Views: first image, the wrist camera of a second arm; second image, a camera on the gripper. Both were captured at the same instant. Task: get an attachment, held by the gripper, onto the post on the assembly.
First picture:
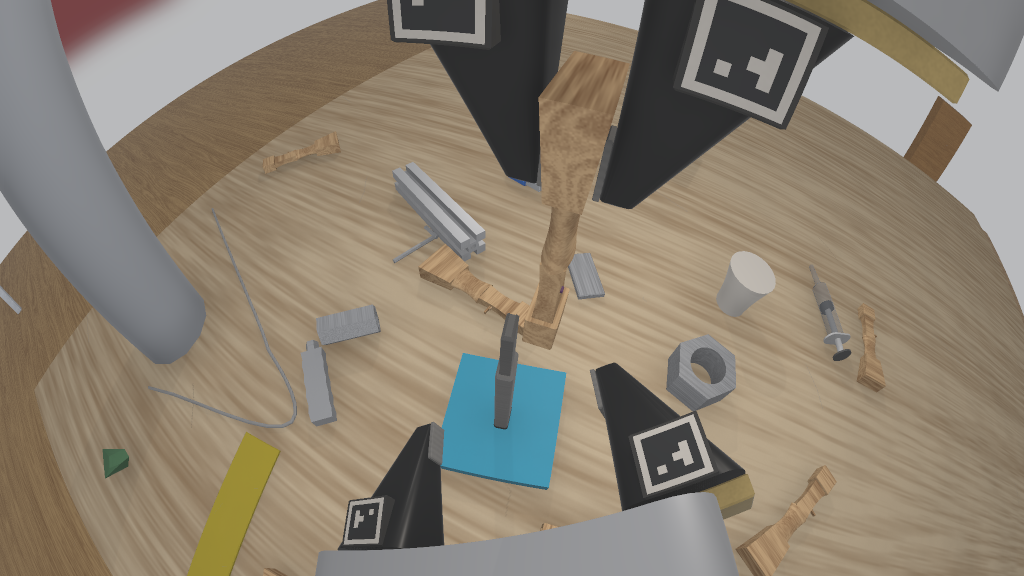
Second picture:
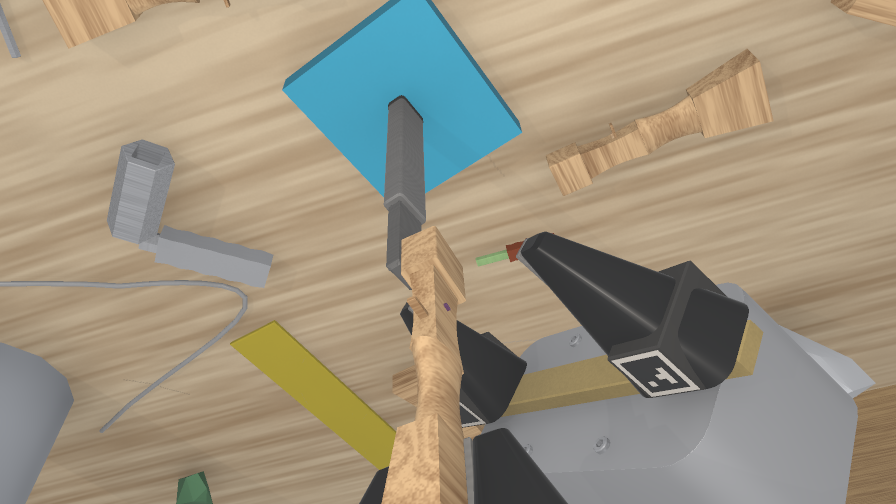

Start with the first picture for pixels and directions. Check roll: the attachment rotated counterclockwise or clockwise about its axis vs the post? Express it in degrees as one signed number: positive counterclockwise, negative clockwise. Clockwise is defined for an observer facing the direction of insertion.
-8.4
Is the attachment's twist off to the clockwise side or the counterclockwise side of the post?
clockwise
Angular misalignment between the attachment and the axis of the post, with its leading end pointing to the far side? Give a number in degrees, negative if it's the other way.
0.0
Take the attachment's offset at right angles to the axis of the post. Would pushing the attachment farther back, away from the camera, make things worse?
Yes
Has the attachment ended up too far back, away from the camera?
Yes
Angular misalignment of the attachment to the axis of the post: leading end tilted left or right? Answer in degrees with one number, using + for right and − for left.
0.0
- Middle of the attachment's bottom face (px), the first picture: (543, 326)
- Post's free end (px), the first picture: (510, 325)
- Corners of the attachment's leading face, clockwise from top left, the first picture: (536, 303), (563, 311), (550, 350), (521, 341)
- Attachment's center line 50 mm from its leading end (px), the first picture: (567, 209)
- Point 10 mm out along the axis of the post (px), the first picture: (511, 308)
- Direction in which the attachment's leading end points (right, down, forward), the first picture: [-0.05, 0.60, 0.80]
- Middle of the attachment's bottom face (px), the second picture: (432, 253)
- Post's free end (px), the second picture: (404, 277)
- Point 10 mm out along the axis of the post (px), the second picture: (404, 303)
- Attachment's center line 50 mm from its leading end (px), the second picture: (439, 413)
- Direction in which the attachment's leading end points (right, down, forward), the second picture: [-0.05, -0.62, 0.78]
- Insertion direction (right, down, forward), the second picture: [-0.05, -0.62, 0.78]
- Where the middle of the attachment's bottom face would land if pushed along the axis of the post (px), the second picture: (432, 253)
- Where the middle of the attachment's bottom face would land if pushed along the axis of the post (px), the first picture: (543, 326)
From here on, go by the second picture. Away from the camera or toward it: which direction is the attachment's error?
Toward the camera.
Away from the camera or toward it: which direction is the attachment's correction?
Away from the camera.
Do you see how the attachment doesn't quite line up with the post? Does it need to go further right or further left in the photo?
It needs to go further left.
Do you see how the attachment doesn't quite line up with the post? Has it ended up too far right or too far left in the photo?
It's ended up too far right.
